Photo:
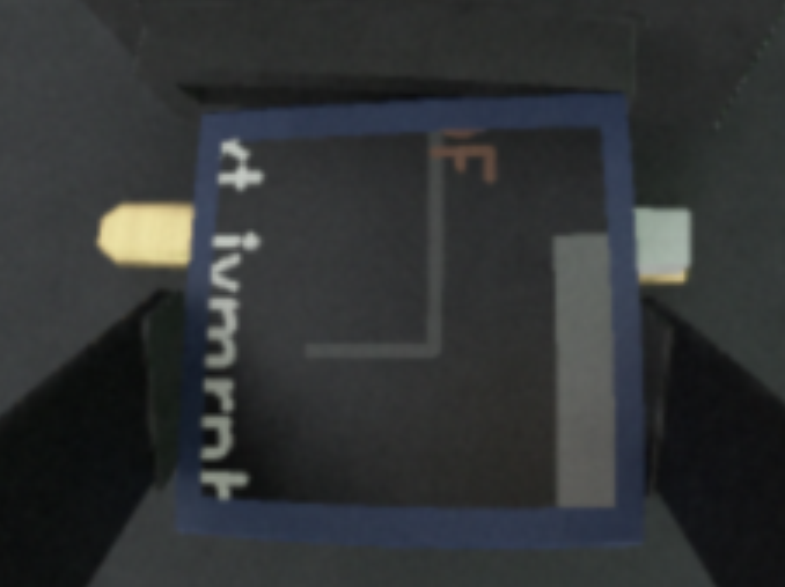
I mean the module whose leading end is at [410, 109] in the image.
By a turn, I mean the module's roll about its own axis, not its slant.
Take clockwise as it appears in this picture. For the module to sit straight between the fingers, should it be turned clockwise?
Yes

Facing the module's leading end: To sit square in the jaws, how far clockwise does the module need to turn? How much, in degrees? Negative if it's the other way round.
-9
